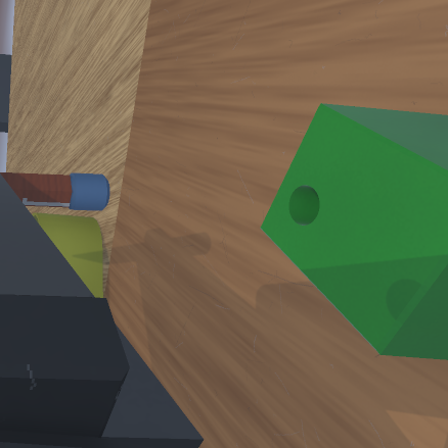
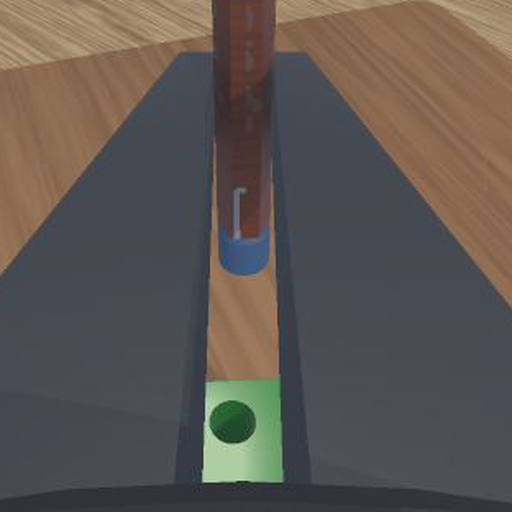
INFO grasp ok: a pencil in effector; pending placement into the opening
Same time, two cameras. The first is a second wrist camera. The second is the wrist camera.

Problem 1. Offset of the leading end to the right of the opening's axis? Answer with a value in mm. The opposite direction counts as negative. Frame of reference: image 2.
0

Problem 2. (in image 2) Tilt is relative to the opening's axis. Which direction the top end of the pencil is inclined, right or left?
It is inclined to the left.

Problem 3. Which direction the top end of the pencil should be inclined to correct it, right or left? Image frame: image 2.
It should be inclined to the right.

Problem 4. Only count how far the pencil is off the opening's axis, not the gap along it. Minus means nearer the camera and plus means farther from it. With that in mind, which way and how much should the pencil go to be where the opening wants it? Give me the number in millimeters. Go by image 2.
+2 mm

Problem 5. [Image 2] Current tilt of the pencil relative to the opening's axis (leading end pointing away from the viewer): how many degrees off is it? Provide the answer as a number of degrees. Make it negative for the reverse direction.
1
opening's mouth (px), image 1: (303, 205)
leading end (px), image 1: (104, 192)
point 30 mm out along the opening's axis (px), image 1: (188, 195)
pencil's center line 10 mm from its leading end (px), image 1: (64, 191)
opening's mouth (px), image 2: (232, 421)
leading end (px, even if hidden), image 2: (243, 259)
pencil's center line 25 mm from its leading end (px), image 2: (243, 151)
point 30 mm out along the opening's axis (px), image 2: (238, 330)
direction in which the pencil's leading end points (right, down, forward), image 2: [0.00, 0.83, 0.55]
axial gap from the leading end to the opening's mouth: 52 mm
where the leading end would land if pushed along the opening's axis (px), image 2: (233, 431)
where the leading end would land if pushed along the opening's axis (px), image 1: (308, 210)

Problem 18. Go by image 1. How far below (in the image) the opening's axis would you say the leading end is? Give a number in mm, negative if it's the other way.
1

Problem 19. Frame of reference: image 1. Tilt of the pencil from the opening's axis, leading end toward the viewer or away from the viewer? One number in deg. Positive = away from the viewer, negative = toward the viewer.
-1
